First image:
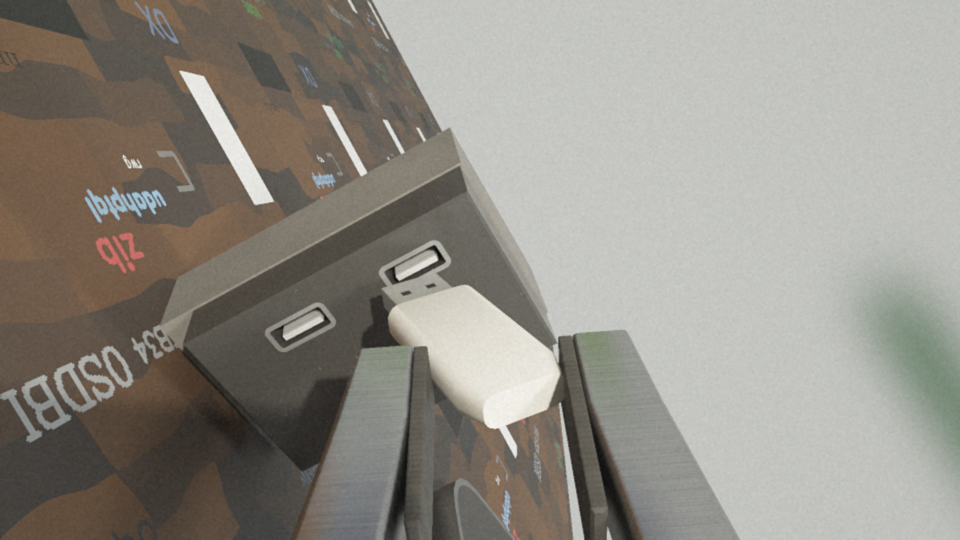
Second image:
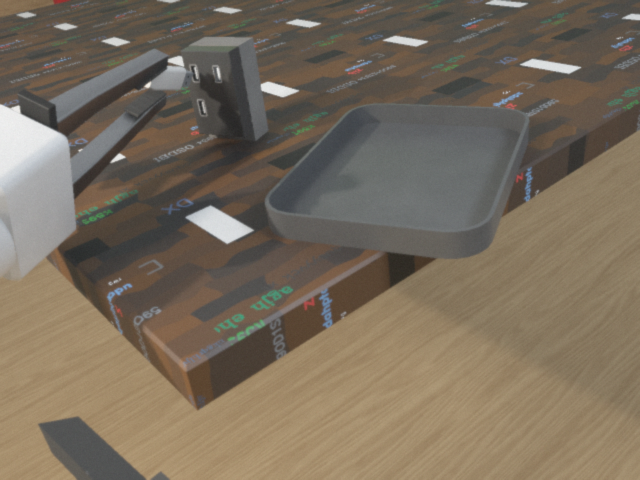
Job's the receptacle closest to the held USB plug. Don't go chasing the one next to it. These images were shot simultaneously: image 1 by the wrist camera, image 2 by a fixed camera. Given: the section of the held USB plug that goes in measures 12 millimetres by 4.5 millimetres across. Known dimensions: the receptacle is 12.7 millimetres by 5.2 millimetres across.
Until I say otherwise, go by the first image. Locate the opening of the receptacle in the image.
[415, 266]
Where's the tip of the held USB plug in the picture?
[409, 289]
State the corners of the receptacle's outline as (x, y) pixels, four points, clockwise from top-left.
[383, 271], [435, 243], [446, 262], [395, 289]
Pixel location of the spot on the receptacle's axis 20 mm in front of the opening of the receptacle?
[422, 318]
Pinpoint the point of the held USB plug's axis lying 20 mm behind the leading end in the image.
[449, 327]
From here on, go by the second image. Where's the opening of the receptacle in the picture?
[194, 73]
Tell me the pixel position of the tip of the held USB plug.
[189, 79]
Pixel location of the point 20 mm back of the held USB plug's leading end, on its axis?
[173, 78]
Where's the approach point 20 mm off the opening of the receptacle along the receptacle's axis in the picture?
[180, 81]
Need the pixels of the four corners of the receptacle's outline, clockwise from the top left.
[190, 65], [195, 65], [199, 81], [193, 81]
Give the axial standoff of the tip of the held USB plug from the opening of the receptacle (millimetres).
8.1 mm
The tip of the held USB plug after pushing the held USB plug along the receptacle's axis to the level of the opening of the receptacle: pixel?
[195, 75]
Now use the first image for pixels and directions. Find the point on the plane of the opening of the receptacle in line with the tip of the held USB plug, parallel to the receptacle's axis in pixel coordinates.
[407, 270]
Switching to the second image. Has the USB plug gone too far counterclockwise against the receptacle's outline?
No
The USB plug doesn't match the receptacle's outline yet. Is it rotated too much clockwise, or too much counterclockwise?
It's rotated too much clockwise.
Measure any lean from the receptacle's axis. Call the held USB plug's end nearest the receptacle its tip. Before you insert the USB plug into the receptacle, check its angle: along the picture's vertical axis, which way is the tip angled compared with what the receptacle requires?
Down
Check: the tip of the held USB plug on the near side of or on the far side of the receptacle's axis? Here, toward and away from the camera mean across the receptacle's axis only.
far side
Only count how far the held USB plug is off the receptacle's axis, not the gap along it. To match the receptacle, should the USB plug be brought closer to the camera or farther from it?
Closer
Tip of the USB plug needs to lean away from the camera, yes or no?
No
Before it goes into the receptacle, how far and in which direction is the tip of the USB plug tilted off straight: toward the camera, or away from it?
9° away from the camera
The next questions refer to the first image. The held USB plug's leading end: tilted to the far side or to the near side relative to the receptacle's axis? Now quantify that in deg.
far side, 8 deg
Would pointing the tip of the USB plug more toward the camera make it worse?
No
